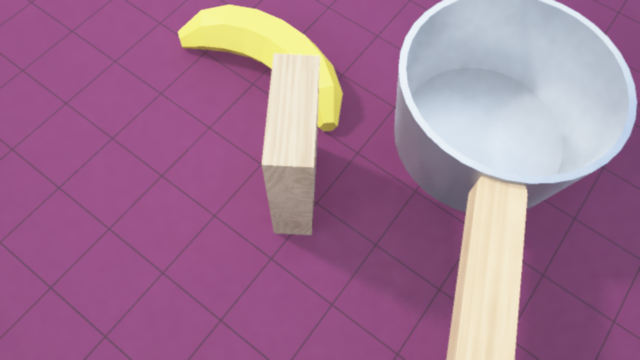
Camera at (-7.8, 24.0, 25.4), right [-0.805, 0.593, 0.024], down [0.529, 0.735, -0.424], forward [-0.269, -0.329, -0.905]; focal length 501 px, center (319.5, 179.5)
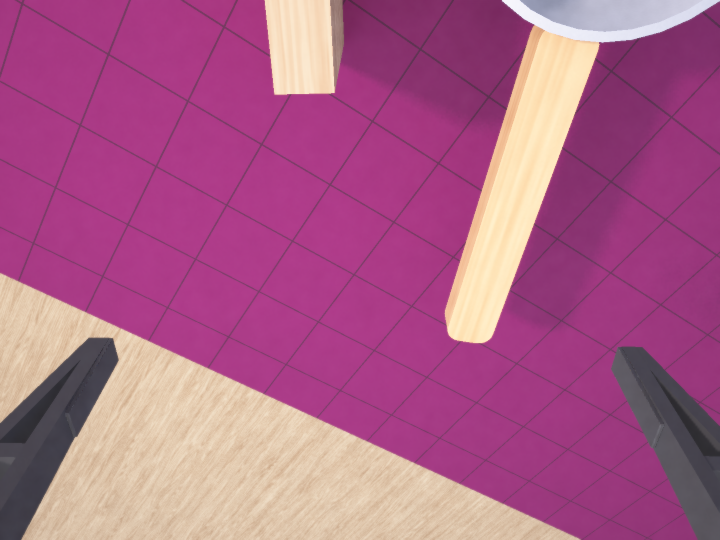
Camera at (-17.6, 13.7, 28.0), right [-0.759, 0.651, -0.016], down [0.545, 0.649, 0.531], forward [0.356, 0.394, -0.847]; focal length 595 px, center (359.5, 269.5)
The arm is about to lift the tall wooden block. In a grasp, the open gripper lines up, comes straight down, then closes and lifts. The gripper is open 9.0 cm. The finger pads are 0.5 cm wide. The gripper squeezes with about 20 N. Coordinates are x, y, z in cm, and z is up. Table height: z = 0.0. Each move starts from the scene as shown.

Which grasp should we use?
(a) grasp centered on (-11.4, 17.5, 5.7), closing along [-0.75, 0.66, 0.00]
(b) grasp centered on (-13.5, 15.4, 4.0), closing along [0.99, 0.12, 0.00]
(b)

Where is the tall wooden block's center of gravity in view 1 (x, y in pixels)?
(294, 153)

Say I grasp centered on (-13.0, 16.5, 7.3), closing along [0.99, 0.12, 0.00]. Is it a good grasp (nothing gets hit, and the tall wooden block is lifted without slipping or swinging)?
No.

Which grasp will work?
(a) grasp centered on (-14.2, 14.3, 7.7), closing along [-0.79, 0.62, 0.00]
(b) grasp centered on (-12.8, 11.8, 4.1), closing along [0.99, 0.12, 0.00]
(a)

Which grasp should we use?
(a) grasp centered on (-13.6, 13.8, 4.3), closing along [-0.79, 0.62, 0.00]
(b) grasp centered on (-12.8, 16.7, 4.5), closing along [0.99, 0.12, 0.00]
(a)

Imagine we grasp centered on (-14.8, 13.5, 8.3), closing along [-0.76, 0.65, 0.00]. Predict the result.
The fingers miss it, and close on air.

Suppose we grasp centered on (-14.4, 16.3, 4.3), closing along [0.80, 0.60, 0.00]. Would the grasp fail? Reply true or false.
true
